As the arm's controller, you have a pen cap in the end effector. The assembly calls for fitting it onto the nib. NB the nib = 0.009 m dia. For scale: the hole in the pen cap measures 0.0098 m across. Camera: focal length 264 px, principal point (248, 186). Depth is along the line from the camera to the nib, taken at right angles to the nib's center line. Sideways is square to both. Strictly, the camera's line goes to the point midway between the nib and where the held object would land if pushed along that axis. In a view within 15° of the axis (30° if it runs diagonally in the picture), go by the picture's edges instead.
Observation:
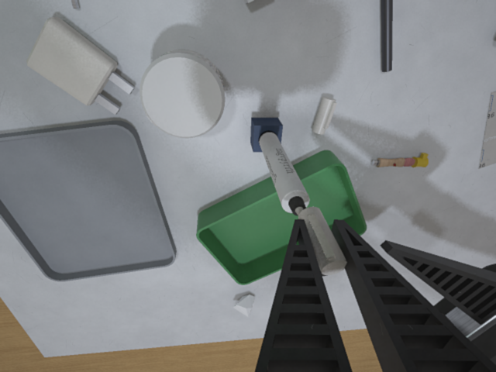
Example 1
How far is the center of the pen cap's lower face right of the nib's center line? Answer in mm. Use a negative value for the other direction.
4
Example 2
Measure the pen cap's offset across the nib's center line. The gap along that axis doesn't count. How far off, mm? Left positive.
-4 mm
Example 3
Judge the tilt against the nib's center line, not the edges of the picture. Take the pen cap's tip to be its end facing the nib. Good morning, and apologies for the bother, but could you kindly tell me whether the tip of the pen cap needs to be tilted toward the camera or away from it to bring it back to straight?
Away
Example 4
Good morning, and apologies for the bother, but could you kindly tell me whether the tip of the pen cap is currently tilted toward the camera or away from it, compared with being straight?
Toward
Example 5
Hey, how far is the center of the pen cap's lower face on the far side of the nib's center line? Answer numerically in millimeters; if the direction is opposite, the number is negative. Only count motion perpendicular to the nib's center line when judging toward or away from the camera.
0
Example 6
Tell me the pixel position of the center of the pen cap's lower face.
(309, 214)
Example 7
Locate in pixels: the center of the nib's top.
(301, 215)
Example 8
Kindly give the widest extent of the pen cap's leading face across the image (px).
23 px
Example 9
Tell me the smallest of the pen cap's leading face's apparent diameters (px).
14 px
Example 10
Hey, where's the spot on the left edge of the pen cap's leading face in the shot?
(298, 218)
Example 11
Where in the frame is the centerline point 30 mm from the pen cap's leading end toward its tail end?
(332, 264)
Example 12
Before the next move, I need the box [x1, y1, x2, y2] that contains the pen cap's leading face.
[298, 206, 320, 221]
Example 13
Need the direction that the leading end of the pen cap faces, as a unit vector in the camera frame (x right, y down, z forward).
[-0.19, -0.67, 0.72]
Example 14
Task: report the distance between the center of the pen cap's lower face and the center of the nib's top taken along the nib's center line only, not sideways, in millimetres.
2 mm
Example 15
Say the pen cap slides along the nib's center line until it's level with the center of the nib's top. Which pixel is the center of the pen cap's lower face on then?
(308, 212)
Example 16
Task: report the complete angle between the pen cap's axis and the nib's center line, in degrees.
12 deg
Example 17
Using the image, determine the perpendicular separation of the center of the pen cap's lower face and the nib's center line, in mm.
4 mm
